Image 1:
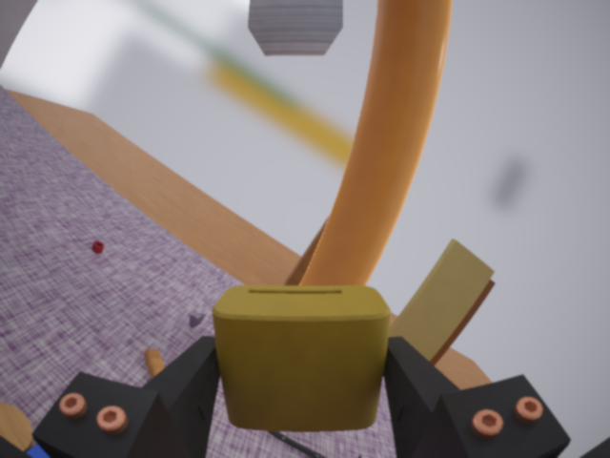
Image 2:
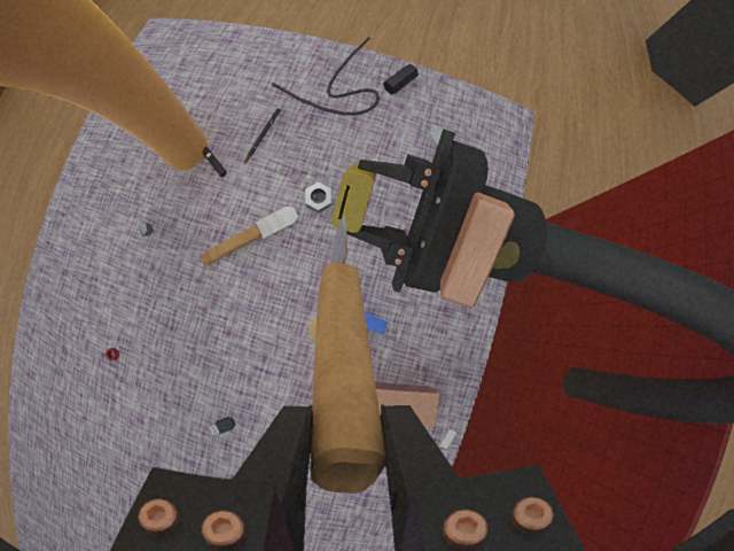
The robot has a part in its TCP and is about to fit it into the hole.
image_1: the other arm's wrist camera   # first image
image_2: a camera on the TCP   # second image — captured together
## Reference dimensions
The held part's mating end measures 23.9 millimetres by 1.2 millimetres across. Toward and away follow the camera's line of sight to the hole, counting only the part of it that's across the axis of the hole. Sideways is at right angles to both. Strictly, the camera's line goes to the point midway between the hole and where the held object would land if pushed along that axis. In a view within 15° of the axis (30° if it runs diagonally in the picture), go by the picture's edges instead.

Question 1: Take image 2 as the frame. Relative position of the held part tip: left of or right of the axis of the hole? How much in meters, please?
Right, 0.0046 m
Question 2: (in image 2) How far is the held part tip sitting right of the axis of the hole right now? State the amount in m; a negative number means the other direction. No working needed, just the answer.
0.0046
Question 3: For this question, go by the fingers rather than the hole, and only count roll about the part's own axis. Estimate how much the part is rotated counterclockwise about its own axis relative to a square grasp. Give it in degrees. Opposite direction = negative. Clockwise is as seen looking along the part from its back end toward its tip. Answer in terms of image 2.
-16
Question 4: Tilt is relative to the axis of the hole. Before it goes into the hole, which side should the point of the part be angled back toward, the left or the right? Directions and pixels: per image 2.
It should be angled back toward the right.
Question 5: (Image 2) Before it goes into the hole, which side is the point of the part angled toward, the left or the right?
It's angled toward the left.
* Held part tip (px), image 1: (294, 55)
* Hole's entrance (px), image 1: (294, 291)
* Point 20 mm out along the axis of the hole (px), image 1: (294, 216)
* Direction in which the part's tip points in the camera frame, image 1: [-0.02, 0.96, 0.28]
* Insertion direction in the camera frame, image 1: [0.00, 0.99, 0.12]
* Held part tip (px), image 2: (337, 233)
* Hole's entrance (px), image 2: (343, 202)
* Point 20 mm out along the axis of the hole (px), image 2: (339, 210)
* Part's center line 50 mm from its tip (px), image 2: (338, 278)
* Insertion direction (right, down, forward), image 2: [0.07, -0.42, 0.91]
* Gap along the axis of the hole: 0.0603 m
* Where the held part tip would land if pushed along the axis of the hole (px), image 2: (350, 204)
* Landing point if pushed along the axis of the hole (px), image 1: (294, 298)
